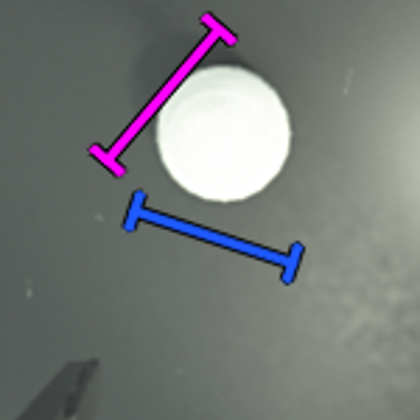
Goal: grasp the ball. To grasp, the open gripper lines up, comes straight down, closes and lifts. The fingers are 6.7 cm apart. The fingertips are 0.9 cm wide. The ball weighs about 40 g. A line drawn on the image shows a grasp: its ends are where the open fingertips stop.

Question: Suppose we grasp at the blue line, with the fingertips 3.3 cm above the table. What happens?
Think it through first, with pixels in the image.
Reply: Open fingertips: (134, 211) and (292, 263)
Way in: clear.
Between the pads: nothing. They close 1.1 cm to the side of it.
Answer: The fingers miss it, and close on air.
